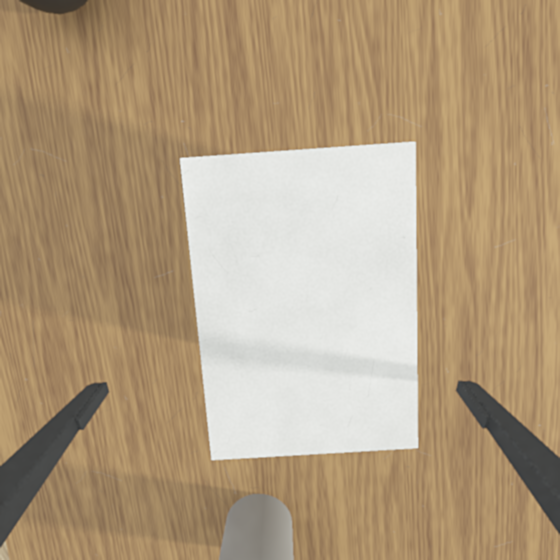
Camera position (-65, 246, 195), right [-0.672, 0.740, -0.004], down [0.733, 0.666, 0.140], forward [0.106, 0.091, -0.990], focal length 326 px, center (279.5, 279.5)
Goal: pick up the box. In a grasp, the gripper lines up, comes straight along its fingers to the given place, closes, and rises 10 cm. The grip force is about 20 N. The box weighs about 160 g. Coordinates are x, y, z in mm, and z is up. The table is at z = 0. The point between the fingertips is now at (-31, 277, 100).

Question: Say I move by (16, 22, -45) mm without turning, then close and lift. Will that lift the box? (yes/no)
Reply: no

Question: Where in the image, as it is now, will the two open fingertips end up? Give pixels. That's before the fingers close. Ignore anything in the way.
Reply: (176, 395) and (412, 394)
